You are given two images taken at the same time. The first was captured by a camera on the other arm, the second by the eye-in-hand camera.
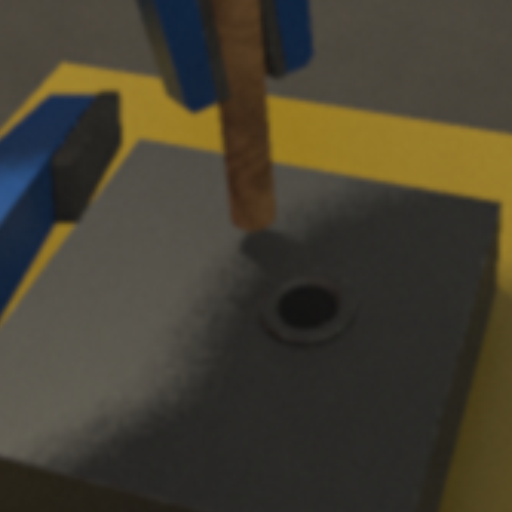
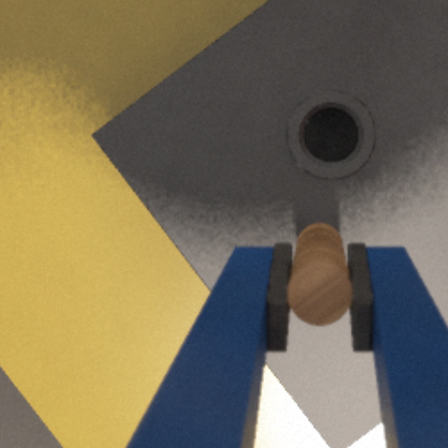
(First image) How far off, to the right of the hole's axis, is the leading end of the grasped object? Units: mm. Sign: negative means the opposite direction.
-7.6
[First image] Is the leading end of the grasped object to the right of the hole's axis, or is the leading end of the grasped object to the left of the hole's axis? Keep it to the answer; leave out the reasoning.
left
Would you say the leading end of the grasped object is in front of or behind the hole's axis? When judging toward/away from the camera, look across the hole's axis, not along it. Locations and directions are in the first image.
behind
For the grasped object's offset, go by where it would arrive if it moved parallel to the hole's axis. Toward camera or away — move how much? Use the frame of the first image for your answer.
17.3 mm toward the camera.
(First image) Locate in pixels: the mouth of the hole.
(306, 302)
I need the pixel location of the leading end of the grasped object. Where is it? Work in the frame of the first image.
(253, 215)
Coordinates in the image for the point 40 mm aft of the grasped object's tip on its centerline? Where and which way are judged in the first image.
(234, 15)
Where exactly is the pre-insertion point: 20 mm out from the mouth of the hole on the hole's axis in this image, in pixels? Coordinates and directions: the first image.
(300, 206)
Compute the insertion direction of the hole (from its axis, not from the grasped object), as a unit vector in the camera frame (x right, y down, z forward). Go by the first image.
[0.02, 0.86, 0.52]
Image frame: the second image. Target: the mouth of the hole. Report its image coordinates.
(331, 135)
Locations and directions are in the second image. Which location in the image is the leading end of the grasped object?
(319, 245)
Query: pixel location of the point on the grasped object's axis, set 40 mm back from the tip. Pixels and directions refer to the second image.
(319, 285)
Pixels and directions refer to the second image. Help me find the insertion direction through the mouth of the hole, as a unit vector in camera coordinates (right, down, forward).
[0.00, -0.04, 1.00]
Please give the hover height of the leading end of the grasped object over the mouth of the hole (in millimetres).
3.9 mm
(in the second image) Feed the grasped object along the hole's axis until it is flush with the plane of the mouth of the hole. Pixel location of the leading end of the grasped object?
(319, 243)
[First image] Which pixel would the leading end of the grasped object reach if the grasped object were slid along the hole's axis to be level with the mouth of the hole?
(255, 232)
